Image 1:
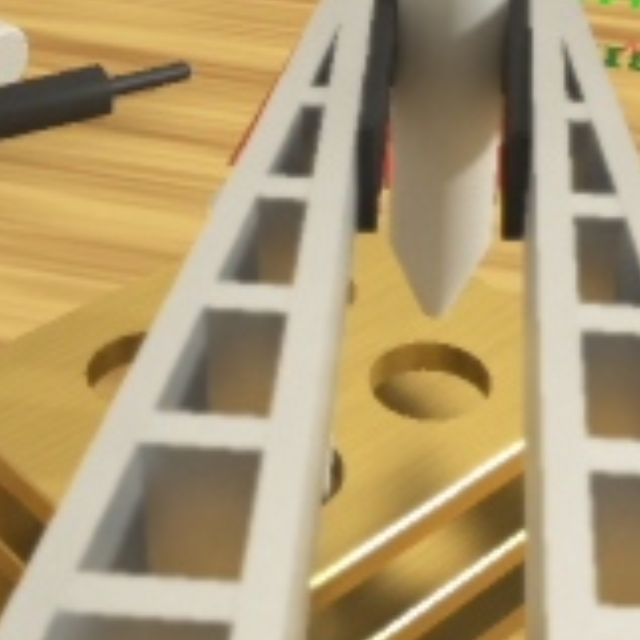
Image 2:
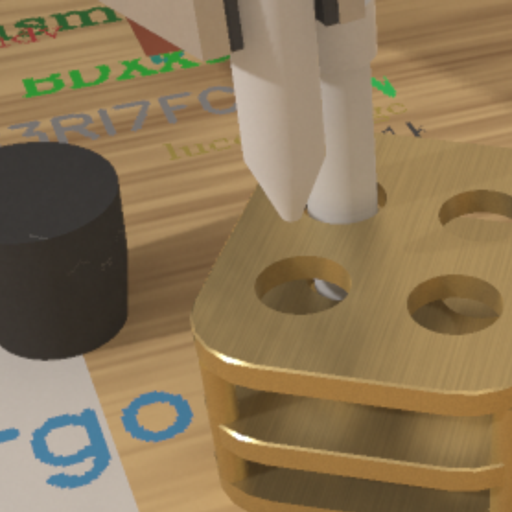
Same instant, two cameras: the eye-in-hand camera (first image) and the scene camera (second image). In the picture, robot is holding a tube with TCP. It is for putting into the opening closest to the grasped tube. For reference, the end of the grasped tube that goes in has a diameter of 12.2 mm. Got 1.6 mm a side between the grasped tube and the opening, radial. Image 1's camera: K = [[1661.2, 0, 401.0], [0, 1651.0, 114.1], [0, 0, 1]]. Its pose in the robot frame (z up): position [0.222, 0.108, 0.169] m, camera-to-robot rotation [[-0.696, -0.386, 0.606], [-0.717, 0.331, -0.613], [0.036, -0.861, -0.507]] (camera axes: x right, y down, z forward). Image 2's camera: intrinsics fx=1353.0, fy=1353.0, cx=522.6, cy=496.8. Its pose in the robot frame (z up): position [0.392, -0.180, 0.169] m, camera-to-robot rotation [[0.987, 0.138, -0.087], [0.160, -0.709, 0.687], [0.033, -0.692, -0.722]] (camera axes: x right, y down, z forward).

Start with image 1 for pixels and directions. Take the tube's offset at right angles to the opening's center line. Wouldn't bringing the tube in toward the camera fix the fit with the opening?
No
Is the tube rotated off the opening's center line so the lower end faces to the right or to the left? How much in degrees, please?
0°
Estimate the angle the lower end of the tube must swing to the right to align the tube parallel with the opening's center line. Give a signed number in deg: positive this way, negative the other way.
0
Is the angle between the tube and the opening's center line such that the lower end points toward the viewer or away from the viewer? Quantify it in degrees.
0°
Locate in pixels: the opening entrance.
[429, 380]
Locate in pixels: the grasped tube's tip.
[434, 310]
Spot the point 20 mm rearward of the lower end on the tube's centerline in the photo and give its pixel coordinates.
[442, 171]
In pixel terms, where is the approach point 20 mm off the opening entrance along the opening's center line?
[437, 250]
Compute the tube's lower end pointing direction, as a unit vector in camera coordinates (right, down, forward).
[-0.04, 0.86, 0.50]
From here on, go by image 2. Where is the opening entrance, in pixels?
[303, 284]
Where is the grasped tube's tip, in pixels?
[291, 215]
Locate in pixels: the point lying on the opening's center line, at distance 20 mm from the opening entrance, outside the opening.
[291, 177]
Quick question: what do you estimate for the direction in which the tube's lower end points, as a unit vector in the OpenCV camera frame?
[-0.03, 0.69, 0.72]
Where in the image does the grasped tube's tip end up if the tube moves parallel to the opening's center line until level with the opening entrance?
[298, 279]
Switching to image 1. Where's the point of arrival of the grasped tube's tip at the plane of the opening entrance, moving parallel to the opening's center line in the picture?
[429, 388]
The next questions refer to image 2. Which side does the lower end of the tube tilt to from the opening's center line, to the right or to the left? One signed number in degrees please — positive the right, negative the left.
0
